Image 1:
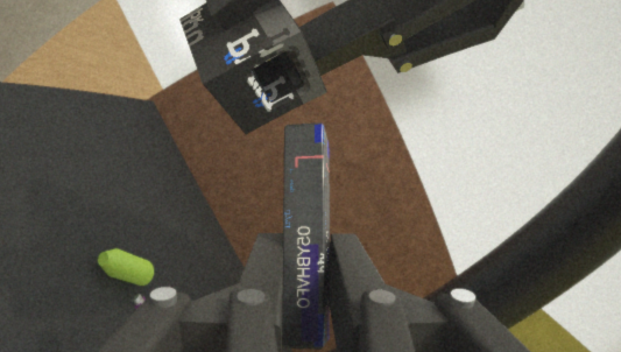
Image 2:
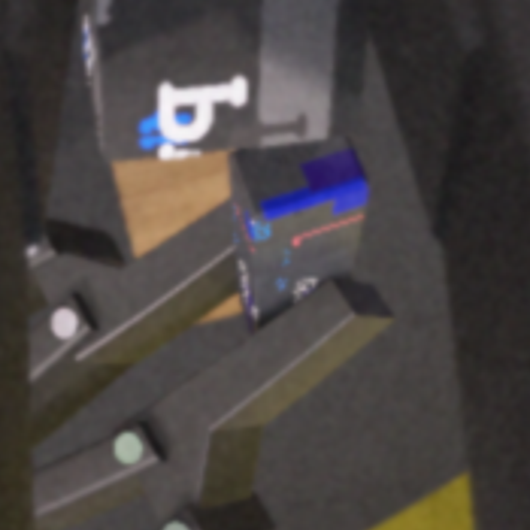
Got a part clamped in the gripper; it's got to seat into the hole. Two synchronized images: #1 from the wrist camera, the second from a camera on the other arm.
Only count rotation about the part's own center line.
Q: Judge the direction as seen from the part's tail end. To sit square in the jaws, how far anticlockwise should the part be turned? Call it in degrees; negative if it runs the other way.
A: -11
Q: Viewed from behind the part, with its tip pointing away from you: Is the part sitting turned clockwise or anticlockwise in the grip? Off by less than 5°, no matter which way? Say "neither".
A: Anticlockwise
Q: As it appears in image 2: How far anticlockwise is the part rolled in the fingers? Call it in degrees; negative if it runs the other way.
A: -11
